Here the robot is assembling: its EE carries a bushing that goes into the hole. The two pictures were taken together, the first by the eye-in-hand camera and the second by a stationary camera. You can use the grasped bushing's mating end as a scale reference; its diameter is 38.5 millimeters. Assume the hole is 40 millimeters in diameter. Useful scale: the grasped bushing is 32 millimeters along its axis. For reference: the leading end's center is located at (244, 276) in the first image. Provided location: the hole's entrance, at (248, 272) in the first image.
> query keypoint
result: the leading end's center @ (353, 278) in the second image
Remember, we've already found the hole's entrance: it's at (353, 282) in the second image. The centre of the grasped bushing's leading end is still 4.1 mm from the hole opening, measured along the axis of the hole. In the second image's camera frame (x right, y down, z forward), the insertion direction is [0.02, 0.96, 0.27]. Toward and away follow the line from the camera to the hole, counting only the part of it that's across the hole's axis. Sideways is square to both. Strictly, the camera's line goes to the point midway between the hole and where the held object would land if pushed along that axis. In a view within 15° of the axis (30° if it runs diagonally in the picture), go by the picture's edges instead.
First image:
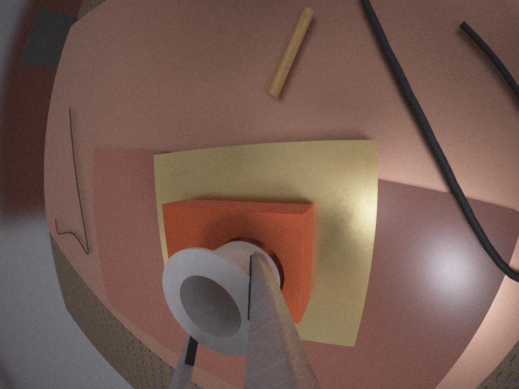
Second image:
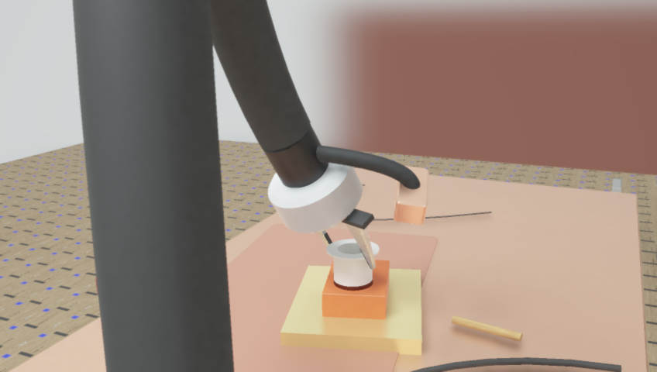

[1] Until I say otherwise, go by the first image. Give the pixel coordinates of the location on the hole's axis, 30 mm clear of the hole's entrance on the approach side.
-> (216, 300)
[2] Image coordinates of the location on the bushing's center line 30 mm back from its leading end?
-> (210, 306)
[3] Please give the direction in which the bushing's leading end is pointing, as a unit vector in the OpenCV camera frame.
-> [0.41, -0.13, 0.90]
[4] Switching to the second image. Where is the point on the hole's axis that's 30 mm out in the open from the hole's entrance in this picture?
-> (353, 254)
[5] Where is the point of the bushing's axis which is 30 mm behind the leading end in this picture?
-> (352, 250)
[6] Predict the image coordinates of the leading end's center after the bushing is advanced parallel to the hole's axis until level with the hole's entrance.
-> (353, 282)
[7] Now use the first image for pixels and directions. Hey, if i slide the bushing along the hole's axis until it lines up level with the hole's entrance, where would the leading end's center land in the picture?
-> (248, 273)
